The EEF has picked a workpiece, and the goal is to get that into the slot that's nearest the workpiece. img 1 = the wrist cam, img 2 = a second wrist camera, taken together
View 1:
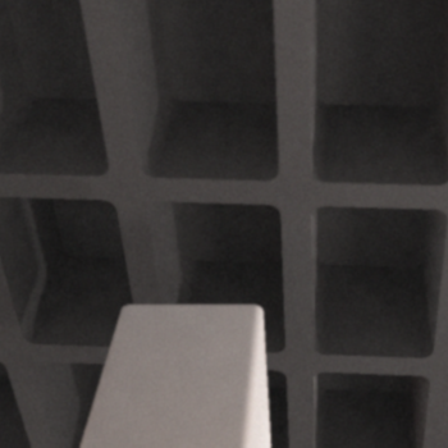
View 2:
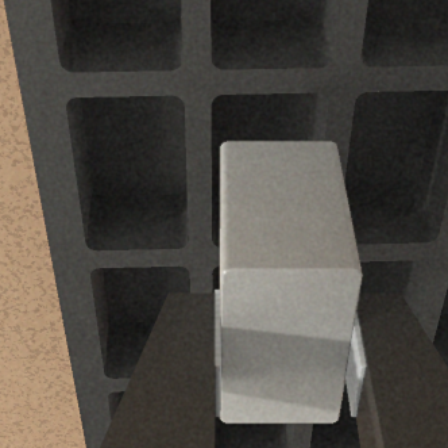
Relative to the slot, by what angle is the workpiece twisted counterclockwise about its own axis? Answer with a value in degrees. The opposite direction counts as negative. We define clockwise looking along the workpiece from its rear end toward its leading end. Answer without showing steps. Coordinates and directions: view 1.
0
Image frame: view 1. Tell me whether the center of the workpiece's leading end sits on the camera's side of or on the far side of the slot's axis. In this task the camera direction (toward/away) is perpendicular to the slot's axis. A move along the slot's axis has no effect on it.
far side
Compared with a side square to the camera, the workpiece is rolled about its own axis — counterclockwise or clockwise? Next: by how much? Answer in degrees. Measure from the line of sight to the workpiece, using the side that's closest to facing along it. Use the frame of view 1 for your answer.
10° counterclockwise
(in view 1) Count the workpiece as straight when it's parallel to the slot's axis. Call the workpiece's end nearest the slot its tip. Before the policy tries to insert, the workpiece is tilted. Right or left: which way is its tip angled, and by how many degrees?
Left, 2 degrees
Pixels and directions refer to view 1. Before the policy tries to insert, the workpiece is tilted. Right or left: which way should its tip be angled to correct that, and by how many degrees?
Right, 2 degrees
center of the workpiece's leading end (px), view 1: [201, 381]
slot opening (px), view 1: [220, 282]
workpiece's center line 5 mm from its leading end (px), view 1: [194, 420]
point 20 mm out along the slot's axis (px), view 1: [192, 418]
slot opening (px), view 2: [266, 176]
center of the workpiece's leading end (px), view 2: [274, 221]
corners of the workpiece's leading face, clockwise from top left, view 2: [220, 140], [337, 140], [320, 290], [220, 290]
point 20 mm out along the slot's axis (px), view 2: [276, 248]
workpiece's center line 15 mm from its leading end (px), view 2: [279, 283]
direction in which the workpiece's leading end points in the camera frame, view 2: [0.00, -0.69, 0.73]
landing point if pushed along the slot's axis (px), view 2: [267, 170]
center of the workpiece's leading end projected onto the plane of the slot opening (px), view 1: [220, 287]
